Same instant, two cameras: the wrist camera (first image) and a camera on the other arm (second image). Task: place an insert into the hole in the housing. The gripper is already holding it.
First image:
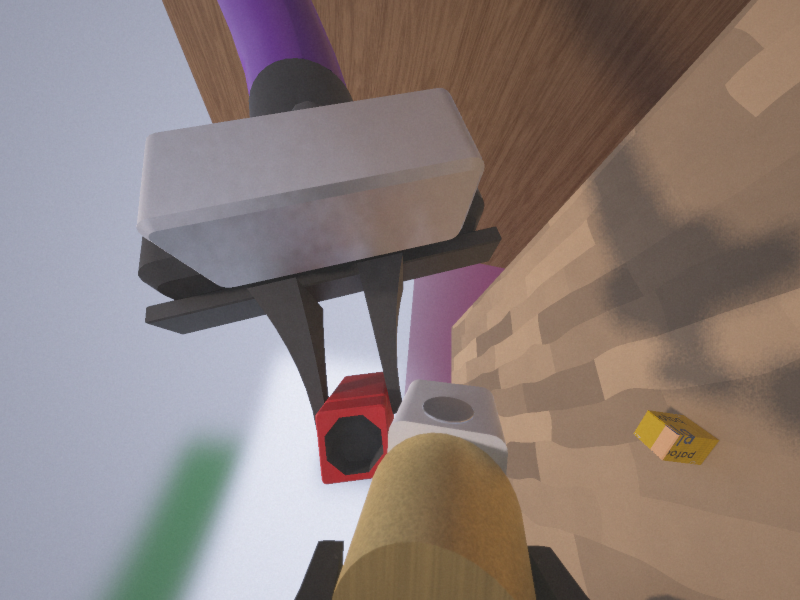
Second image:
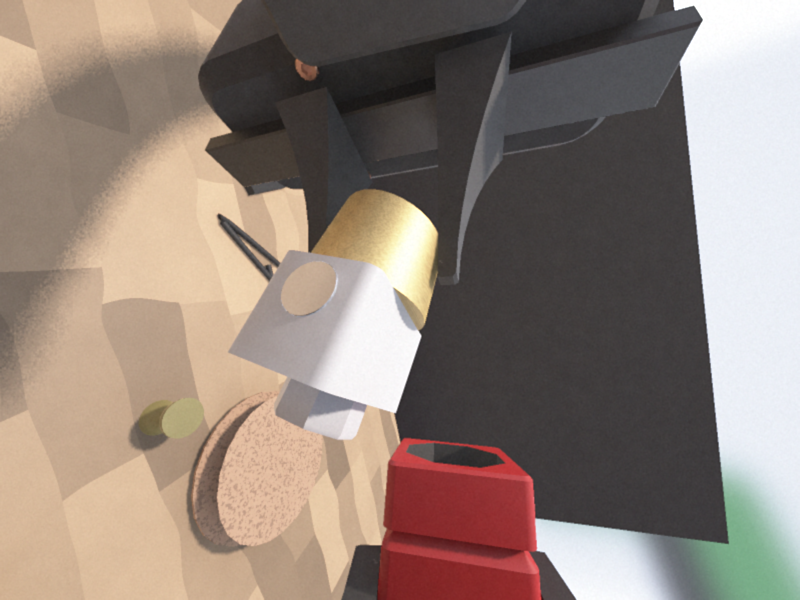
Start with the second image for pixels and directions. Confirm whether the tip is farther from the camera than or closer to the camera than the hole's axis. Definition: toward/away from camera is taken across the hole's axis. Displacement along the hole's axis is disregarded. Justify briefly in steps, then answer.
The second image: tip at x=312, y=424, hole at x=453, y=453
The first image: tip at x=448, y=436, hole at x=353, y=444
Let g be the gap along the axis, d the offset away from the second image's camera, and s the offset to the right in the second image
s ≈ -21.9 mm
In the second image it looks 1.6 mm out along the axis: 0.98 g + 0.18 d + 0.05 s = 1.6
In the first image it looks -7.1 mm out along the axis: 0.46 g + 0.74 d + 0.49 s = -7.1
Solving: g = 2.1 mm, d = 3.6 mm
Answer: farther

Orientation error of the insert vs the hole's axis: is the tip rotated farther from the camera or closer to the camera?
closer

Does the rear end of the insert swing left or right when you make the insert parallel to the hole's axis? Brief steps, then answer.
Tip at x=312, y=424
30 mm back along its center line: x=380, y=268
If it were straight, that would be at x=339, y=256
The difference has a component of 40.8 px right
At about 5.07 px/mm, that's 40.8 / 5.07 = 8.0 mm
Its rear end leans asin(8.0 / 30) = 15° that way, so its tip points left
Answer: left
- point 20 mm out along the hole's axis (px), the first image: x=334, y=507
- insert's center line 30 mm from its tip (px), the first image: x=435, y=579
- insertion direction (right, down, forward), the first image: [-0.02, 0.04, 1.00]
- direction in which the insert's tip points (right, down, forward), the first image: [0.22, -0.09, 0.97]
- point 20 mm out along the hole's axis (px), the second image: x=454, y=321
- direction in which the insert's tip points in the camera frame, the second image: [-0.34, 0.87, -0.35]
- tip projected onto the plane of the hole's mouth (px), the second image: x=310, y=437
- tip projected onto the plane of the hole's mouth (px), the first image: x=446, y=432

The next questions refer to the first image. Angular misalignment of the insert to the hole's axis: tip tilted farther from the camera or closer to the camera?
closer

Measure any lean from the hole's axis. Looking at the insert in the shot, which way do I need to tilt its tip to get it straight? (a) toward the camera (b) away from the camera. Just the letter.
b
